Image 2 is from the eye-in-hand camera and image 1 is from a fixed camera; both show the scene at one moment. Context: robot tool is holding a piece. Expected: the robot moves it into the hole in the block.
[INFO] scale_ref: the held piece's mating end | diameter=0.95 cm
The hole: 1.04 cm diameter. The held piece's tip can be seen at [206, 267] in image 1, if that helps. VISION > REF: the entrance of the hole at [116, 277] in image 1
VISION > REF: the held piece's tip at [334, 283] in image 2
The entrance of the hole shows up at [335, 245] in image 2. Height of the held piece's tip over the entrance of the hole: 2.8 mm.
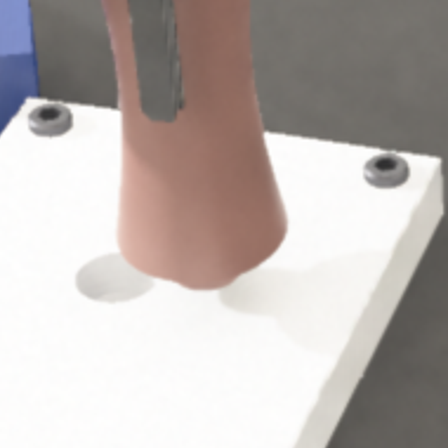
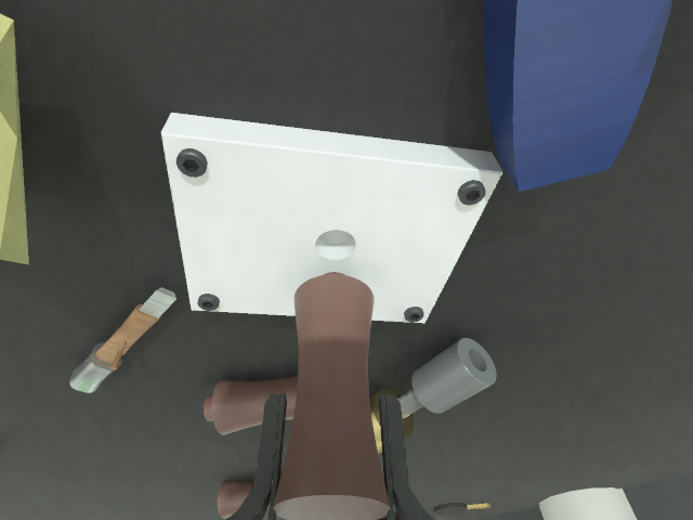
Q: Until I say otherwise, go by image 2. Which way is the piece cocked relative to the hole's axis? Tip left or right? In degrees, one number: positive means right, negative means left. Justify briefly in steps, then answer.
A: Tip at [334, 283]
50 mm back along its center line: [331, 488]
If it were straight, that would be at [344, 488]
The difference has a component of 12.6 px left
At about 5.45 px/mm, that's 12.6 / 5.45 = 2.3 mm
Its tail end leans asin(2.3 / 50) = 3° that way, so its tip points right
Answer: 3

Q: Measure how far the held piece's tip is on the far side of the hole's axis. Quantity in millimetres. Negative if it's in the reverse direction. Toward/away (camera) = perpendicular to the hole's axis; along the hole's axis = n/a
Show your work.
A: Image 2: tip at [334, 283], hole at [335, 245]
Image 1: tip at [206, 267], hole at [116, 277]
Let g be the gap along the axis, d the offset away from image 2's camera, and s the offset to the right in image 2
s ≈ -0.9 mm
In image 2 it looks 10.2 mm out along the axis: 0.69 g + 0.73 d = 10.2
In image 1 it looks -0.1 mm out along the axis: 0.8 g - 0.16 d + 0.58 s = -0.1
Solving: g = 2.8 mm, d = 11.3 mm
Answer: 11.3
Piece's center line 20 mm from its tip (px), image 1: [192, 135]
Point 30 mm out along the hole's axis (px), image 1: [93, 72]
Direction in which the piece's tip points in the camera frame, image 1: [0.01, 0.79, 0.61]
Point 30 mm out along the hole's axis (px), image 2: [341, 347]
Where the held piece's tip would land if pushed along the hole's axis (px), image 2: [333, 275]
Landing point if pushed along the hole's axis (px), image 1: [208, 285]
